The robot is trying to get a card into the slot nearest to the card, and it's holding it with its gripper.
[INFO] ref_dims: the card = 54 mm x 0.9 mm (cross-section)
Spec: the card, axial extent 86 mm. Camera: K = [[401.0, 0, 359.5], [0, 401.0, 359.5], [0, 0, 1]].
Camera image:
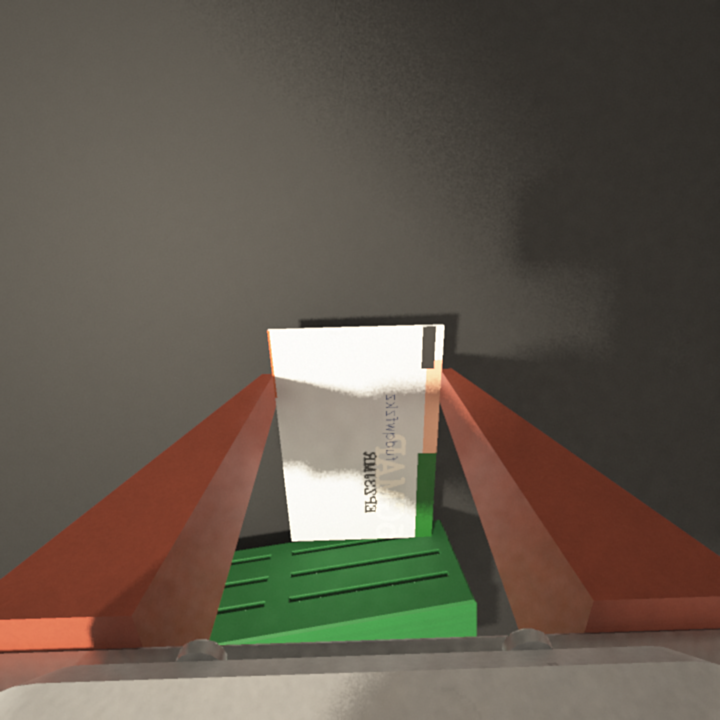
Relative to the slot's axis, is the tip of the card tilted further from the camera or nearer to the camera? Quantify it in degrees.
4 degrees further
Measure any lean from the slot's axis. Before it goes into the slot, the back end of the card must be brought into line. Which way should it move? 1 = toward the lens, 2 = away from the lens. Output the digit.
2
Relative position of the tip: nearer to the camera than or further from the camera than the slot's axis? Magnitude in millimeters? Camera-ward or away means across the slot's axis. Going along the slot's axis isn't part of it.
0 mm
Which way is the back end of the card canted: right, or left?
It's canted right.
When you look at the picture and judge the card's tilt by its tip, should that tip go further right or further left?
The tip should go further right.
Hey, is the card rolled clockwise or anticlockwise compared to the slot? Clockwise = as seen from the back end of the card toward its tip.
clockwise
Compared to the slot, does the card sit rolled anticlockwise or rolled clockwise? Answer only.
clockwise
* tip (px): [361, 538]
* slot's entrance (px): [362, 542]
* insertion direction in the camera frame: [0.09, 0.94, 0.32]
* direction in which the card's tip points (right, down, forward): [0.02, 0.92, 0.38]
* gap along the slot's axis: 2 mm
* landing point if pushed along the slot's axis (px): [362, 542]
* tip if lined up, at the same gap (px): [362, 538]
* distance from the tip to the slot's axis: 0 mm
